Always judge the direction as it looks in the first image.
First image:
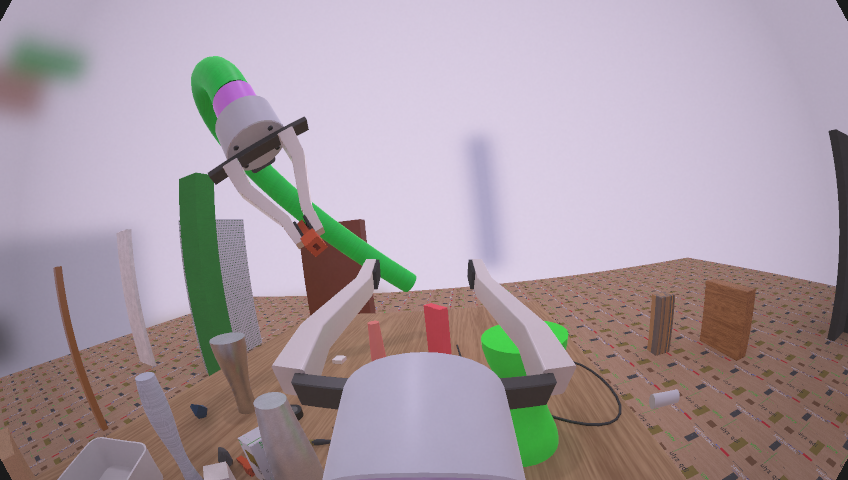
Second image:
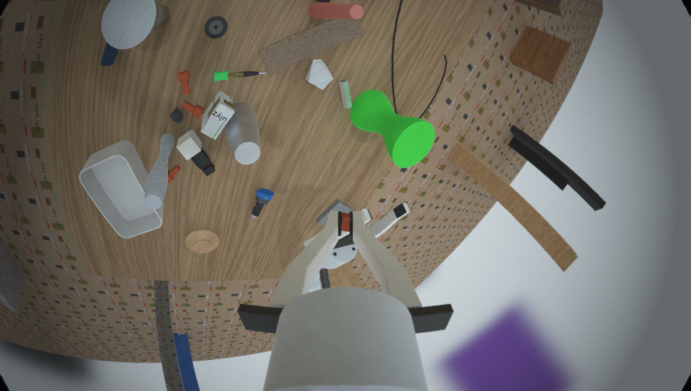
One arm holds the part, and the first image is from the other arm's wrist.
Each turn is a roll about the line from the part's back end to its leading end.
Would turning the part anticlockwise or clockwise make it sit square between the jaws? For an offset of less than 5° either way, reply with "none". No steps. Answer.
Clockwise
